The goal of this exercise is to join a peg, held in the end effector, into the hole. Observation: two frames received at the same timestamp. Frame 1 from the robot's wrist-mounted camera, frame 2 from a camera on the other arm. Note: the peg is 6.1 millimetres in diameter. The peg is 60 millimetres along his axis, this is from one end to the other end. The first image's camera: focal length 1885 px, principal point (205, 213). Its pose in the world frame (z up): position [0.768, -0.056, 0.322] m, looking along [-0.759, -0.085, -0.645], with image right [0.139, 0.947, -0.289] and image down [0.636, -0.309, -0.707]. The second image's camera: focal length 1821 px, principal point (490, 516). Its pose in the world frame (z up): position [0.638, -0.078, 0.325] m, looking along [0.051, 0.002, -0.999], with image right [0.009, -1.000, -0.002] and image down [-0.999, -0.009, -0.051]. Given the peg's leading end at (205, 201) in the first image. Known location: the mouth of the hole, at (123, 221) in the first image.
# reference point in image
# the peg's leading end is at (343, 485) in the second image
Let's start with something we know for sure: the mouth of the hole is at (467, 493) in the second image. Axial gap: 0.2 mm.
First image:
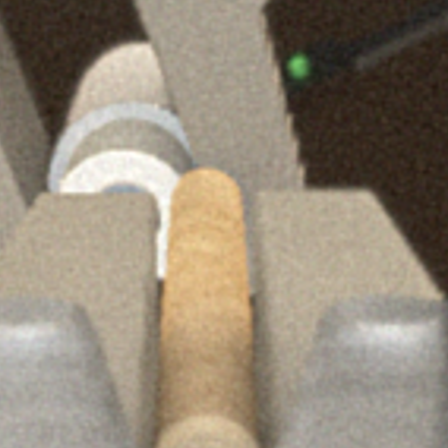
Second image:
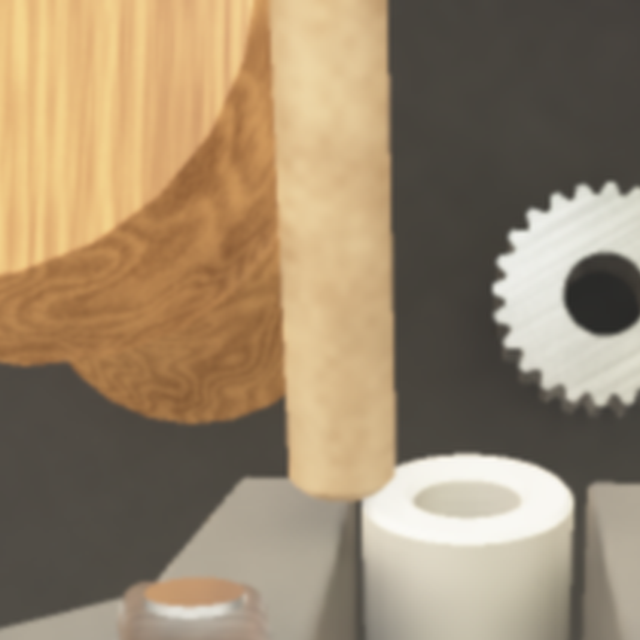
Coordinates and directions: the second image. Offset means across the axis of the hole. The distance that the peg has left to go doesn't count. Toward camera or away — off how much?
0.9 mm away from the camera.
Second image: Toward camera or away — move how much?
0.9 mm toward the camera.
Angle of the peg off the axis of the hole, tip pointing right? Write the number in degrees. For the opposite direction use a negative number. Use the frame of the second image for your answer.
0
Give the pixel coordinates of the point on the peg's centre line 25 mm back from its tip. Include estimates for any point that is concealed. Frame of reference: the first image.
(206, 287)
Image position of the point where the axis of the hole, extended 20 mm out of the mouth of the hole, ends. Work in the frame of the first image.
(110, 287)
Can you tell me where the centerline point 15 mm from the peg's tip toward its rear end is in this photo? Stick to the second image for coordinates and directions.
(335, 234)
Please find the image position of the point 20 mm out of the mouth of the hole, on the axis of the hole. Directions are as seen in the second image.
(468, 152)
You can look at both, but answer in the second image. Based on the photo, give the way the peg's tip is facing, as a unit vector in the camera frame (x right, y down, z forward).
[0.00, 0.92, 0.40]
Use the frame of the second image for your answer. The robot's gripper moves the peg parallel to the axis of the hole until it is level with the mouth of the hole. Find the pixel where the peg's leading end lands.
(343, 488)
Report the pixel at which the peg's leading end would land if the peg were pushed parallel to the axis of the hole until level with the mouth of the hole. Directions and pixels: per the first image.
(205, 200)
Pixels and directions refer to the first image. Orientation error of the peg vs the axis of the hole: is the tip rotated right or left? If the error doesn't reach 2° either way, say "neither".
neither
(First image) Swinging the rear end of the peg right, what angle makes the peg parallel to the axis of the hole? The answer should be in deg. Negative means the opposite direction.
0
